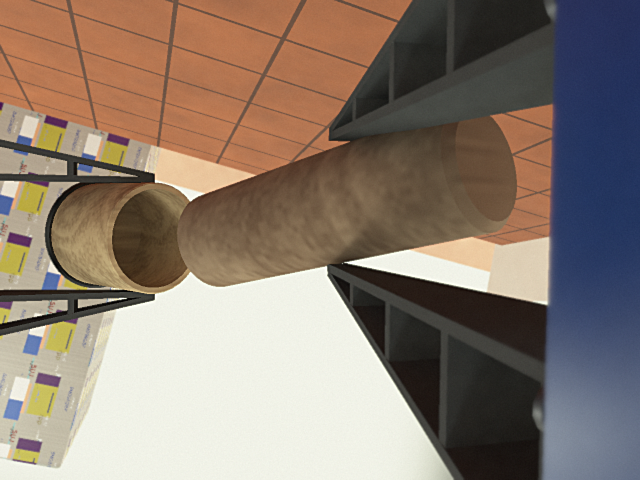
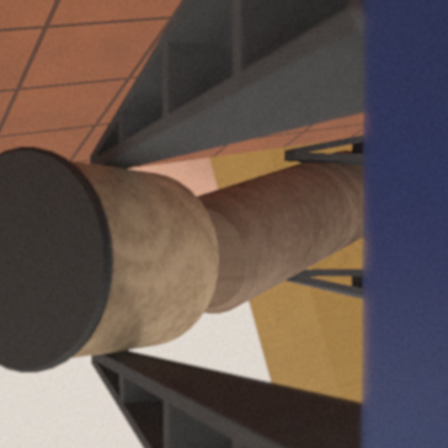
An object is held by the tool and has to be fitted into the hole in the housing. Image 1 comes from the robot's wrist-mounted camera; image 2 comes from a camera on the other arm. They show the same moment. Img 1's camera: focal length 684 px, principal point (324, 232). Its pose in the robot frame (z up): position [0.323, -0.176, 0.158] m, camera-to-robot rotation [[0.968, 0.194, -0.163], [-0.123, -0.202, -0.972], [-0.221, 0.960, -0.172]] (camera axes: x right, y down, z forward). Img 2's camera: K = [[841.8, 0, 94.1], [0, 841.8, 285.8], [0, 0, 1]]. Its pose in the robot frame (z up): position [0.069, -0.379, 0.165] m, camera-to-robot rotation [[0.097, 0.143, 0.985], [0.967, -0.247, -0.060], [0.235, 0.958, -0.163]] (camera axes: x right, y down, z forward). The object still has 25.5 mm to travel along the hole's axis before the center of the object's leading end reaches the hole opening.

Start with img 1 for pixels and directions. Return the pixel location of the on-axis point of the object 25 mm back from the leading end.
(270, 225)
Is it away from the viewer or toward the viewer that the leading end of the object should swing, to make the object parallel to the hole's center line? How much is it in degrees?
Toward, 1°
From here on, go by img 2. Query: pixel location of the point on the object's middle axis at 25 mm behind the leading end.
(250, 236)
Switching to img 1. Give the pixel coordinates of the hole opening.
(156, 238)
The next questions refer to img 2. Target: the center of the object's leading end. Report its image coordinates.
(200, 258)
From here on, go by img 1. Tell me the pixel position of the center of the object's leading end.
(213, 241)
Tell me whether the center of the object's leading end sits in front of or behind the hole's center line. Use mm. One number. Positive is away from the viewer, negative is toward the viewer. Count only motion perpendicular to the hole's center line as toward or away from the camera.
2.2
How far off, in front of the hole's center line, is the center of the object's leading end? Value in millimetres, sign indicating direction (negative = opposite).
-2.2
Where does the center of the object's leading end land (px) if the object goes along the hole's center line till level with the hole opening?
(162, 237)
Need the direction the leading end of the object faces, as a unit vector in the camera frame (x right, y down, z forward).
[-0.72, 0.18, 0.67]
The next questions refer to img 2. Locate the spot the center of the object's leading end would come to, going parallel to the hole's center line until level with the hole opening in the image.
(135, 258)
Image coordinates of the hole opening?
(144, 259)
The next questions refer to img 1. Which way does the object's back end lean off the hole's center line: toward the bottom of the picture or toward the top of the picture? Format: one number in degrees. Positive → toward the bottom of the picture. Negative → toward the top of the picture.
-12
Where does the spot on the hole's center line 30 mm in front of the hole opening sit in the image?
(216, 243)
